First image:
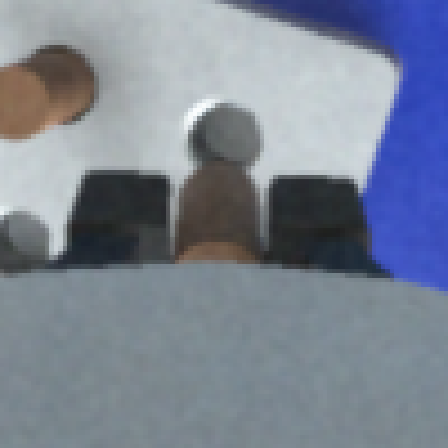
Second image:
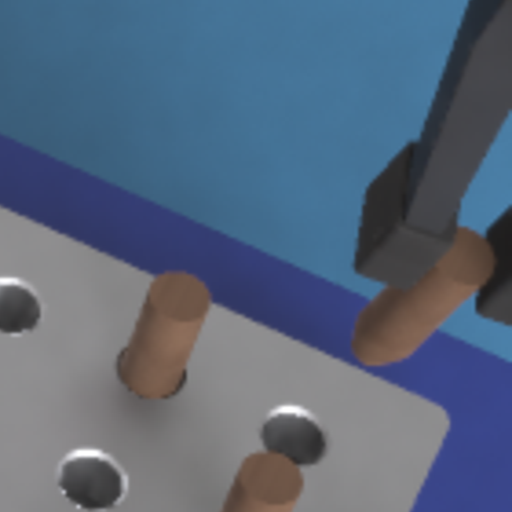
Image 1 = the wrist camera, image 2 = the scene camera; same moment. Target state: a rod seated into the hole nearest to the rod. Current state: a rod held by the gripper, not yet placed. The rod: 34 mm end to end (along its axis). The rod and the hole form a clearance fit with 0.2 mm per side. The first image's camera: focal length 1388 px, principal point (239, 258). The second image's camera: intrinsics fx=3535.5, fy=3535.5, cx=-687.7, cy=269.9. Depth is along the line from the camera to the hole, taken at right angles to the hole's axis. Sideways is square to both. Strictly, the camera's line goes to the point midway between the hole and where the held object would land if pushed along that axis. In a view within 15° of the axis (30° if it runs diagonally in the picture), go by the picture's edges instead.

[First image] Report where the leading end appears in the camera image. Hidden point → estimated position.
(219, 186)
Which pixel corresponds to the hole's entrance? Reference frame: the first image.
(222, 139)
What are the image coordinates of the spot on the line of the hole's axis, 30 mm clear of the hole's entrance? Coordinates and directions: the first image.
(182, 175)
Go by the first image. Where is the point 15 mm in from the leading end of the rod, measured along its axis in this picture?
(218, 226)
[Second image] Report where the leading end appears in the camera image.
(369, 348)
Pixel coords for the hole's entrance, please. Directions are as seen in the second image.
(294, 436)
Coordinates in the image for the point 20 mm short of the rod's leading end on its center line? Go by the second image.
(423, 294)
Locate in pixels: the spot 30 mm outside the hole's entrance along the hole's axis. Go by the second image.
(342, 333)
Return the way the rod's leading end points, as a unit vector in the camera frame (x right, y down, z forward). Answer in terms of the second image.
[-0.16, 0.45, 0.88]
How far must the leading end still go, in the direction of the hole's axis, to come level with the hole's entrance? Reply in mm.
29.3 mm
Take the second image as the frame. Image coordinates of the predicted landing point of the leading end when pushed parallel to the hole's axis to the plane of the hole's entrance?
(321, 448)
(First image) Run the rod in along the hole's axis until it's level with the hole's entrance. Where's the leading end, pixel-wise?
(253, 149)
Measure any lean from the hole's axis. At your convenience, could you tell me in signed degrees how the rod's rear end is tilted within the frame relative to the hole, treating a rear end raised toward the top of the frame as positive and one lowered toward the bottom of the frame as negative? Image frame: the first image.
-7°
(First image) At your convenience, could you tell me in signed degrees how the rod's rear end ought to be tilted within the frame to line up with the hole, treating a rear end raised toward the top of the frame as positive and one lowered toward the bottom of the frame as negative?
+7°
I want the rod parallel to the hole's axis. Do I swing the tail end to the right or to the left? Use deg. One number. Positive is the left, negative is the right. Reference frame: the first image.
9
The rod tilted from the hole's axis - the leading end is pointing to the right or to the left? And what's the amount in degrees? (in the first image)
9° left
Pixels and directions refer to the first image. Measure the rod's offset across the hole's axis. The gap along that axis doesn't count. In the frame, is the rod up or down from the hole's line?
It's down from the line in the frame.
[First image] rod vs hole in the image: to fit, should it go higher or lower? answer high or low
high
